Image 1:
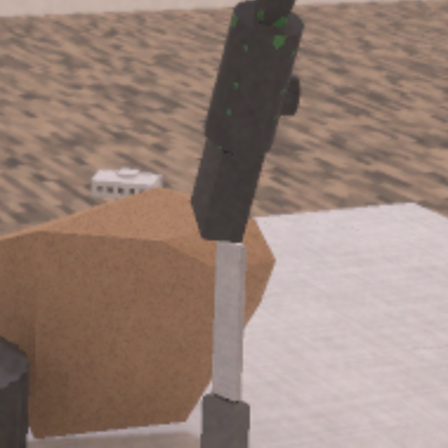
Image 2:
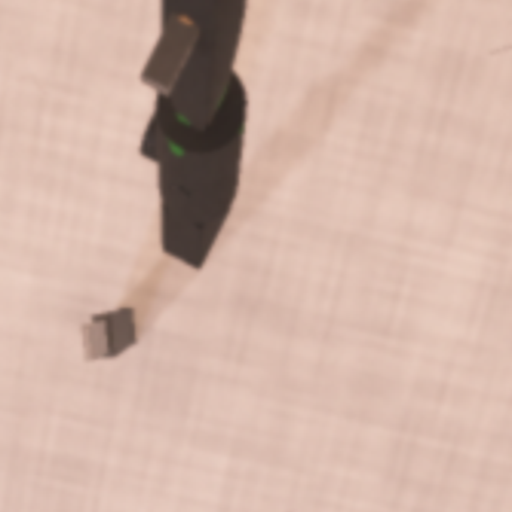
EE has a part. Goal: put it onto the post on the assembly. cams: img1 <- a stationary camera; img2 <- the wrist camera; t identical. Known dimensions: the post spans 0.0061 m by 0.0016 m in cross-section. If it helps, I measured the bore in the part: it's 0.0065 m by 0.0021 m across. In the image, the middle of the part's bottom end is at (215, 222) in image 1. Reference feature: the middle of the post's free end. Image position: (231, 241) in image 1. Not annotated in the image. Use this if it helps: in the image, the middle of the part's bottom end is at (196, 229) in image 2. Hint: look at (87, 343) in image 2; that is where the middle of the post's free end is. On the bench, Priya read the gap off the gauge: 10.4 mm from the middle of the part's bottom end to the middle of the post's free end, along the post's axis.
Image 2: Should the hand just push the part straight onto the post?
Not yet. Swing the part's rear end 19° toward the bottom of the picture, pivoting on its leading end. Twist it 32° counterclockwise, as seen from its rear end. Move the part 19.4 mm left and 18.0 mm toward the bottom of the picture. Then slide it straight on.
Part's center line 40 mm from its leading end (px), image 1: (270, 10)
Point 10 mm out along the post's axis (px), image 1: (233, 186)
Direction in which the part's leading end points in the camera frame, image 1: [-0.21, 0.93, 0.32]
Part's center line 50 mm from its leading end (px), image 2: (203, 55)
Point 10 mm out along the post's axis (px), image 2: (81, 346)
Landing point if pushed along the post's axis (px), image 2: (197, 232)
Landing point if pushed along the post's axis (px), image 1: (213, 284)
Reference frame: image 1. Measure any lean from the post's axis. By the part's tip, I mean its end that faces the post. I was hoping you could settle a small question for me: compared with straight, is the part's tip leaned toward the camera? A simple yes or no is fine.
No
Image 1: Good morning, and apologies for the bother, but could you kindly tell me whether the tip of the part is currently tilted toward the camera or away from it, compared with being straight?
Away
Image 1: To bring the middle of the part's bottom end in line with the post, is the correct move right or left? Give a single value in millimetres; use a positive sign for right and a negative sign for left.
2.9
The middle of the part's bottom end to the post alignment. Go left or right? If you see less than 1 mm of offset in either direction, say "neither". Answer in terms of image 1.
Right
